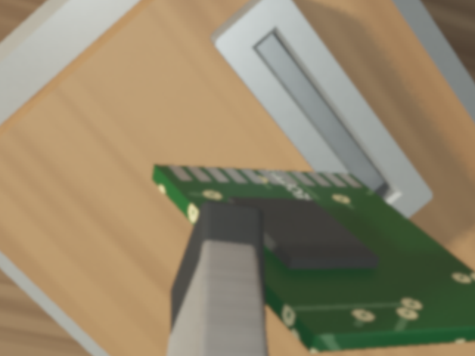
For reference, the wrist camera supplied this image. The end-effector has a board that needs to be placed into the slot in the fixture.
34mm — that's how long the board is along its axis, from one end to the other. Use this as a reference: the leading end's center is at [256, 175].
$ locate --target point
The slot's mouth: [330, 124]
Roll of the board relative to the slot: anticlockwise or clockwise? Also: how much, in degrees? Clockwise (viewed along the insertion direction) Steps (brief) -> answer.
Across its leading end, its midline runs from [254, 182] to [257, 168]
Matched to the slot, that would run from [250, 180] to [261, 170]
So it's rolled about 41° anticlockwise
Answer: Anticlockwise, 41 degrees
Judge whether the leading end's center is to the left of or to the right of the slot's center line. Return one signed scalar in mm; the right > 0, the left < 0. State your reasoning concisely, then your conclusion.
Leading end at [256, 175], slot at [330, 124]
Gap along the axis ≈ 15.6 mm
Pushed straight in, it lands at [237, 145]
Its miss has a component of 93.9 px to the left
Scale that way ≈ 8.25 px/mm
Offset = 93.9 / 8.25 = 11.4 mm
Answer: -11.4
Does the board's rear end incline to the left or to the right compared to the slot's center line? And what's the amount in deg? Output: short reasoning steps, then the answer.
Leading end at [256, 175]
30 mm back along its center line: [410, 316]
If it were straight, that would be at [311, 263]
The difference has a component of 105.1 px to the right
At about 11.91 px/mm, that's 105.1 / 11.91 = 8.8 mm
Its rear end leans asin(8.8 / 30) = 17° that way, so its leading end points to the left
Answer: Right, 17 degrees
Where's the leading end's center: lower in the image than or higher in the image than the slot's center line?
Lower
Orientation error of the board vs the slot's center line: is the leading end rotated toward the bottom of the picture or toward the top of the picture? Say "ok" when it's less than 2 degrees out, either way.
Up
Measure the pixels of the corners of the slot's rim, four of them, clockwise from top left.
[257, 47], [275, 32], [396, 193], [380, 207]
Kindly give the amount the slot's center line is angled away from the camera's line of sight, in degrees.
16 degrees
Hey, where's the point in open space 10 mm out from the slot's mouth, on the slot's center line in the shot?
[349, 140]
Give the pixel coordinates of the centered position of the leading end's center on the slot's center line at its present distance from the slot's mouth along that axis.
[361, 151]
